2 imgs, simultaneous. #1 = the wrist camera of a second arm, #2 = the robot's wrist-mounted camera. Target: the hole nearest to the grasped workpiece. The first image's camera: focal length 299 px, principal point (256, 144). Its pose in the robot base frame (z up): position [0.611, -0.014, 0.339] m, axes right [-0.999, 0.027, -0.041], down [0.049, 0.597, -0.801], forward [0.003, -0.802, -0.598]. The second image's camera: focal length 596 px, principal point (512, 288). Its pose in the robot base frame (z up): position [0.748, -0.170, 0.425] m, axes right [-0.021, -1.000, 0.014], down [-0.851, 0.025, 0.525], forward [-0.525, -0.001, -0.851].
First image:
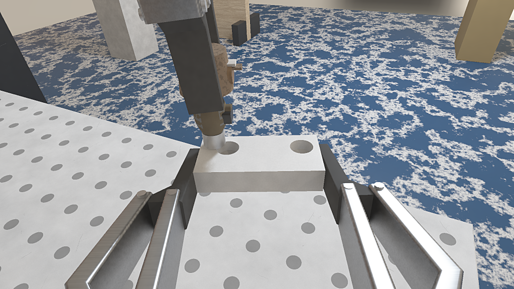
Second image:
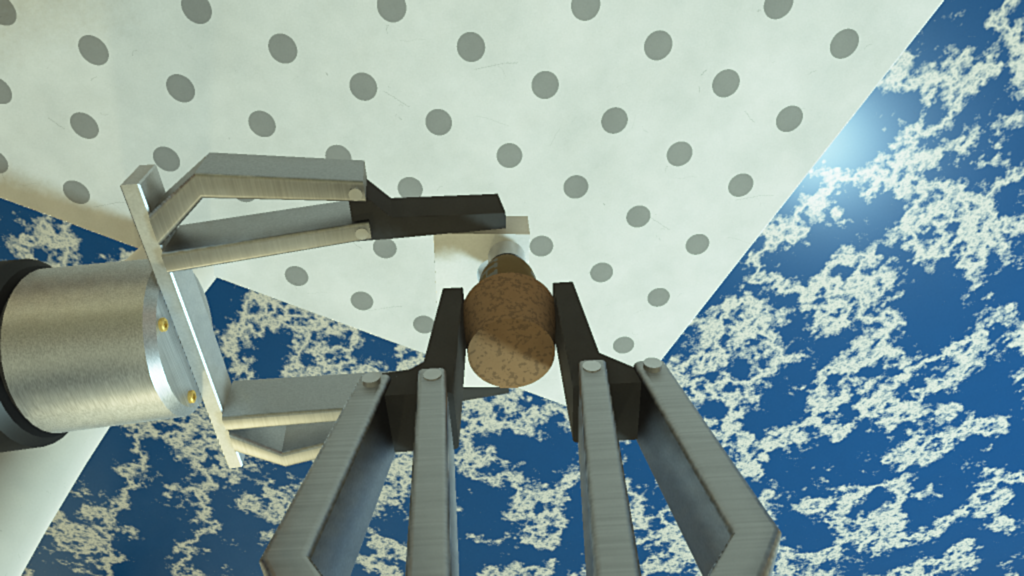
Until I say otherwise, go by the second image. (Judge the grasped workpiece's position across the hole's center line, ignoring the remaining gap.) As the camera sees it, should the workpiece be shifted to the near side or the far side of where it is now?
the far side
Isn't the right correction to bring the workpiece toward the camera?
No
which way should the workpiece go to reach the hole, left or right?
left
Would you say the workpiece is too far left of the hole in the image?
No
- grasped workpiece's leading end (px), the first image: (214, 143)
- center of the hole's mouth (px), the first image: (227, 147)
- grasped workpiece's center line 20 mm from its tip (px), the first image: (210, 116)
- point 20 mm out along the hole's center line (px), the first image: (224, 120)
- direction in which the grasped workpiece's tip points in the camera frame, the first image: [0.04, 0.81, 0.58]
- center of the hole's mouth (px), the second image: (495, 274)
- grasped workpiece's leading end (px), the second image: (506, 256)
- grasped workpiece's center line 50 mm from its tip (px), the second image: (510, 334)
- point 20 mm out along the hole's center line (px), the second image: (495, 302)
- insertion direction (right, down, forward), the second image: [-0.03, -0.53, 0.85]
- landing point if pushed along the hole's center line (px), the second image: (506, 255)
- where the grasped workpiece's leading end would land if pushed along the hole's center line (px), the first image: (215, 144)
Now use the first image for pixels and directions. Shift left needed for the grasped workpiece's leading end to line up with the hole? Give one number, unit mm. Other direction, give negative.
-7.7
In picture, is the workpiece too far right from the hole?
No
